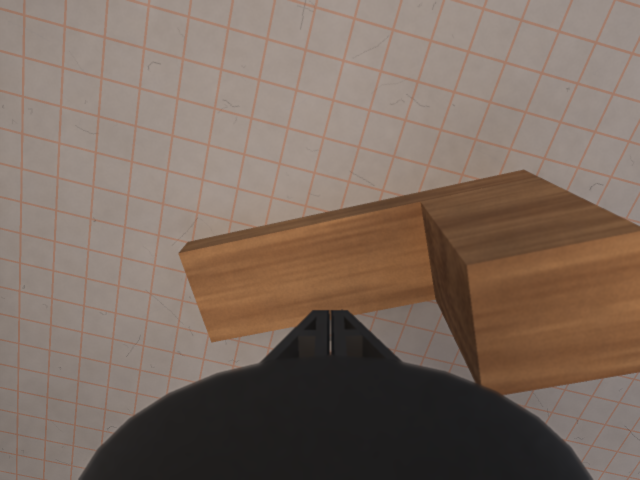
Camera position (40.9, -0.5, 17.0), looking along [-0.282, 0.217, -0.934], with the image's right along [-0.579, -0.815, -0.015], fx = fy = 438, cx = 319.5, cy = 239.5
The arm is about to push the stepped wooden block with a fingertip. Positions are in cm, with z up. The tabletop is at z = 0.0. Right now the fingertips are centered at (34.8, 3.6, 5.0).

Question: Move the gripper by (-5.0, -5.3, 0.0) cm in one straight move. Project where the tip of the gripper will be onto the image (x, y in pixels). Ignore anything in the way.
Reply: (554, 354)

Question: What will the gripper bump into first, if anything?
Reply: The stepped wooden block

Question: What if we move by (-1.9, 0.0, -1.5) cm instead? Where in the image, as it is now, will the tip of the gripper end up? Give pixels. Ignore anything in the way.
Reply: (360, 339)

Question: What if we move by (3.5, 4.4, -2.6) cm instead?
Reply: (178, 278)

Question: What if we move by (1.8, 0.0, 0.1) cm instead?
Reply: (296, 283)

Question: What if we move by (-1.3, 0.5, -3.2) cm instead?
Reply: (337, 311)

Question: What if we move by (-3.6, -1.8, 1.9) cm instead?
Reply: (453, 416)

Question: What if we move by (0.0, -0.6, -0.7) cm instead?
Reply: (345, 302)

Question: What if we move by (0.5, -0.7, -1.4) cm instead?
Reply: (338, 281)
